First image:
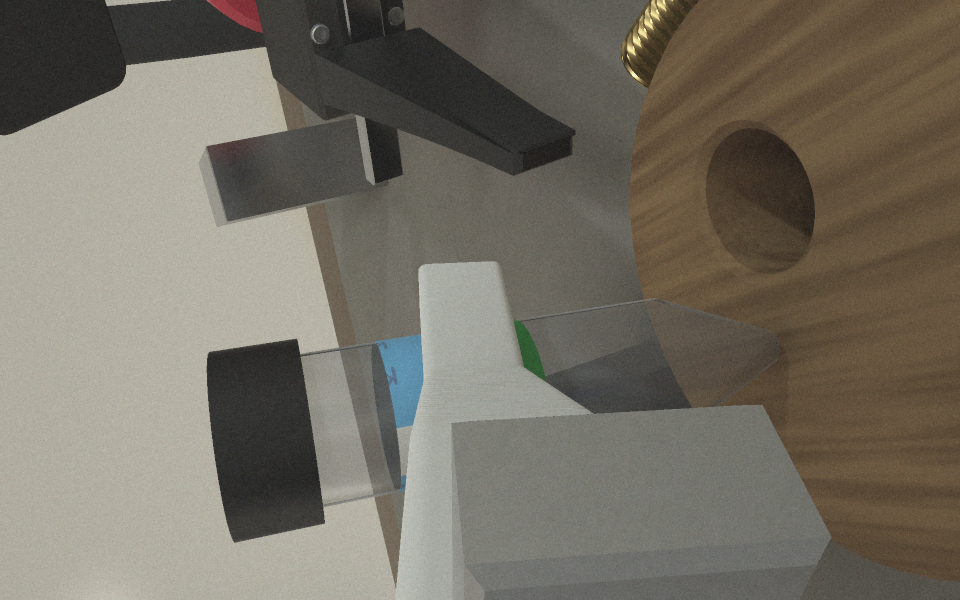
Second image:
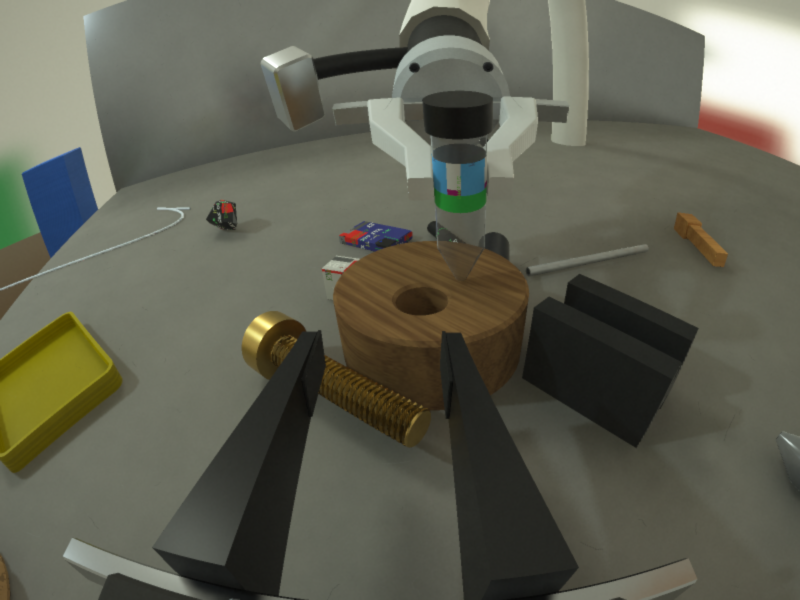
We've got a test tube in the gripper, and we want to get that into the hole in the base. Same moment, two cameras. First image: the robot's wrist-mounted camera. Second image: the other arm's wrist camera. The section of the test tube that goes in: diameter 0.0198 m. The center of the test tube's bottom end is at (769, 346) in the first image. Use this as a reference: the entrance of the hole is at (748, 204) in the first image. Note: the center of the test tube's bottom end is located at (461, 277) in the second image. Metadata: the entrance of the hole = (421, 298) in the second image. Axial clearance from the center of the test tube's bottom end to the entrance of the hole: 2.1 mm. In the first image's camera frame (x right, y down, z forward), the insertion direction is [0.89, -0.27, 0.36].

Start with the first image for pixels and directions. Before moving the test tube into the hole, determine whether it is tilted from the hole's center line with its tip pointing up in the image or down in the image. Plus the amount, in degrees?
8.4° down
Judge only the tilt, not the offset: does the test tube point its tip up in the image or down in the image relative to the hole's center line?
Down
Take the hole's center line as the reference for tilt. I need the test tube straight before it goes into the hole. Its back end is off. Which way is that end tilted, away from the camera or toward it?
Away from the camera.
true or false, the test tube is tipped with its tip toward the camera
true
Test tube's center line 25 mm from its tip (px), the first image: (617, 374)
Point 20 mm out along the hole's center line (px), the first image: (638, 236)
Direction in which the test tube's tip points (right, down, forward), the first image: [0.96, -0.14, 0.25]
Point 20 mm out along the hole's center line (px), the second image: (420, 255)
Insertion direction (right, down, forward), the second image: [0.05, 0.84, 0.55]
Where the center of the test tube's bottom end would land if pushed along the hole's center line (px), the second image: (461, 281)
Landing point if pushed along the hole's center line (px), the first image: (780, 342)
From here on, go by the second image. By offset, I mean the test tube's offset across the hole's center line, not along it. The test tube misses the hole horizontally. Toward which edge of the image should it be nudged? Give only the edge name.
left
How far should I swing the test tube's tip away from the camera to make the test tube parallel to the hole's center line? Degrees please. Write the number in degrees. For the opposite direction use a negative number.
-10.1
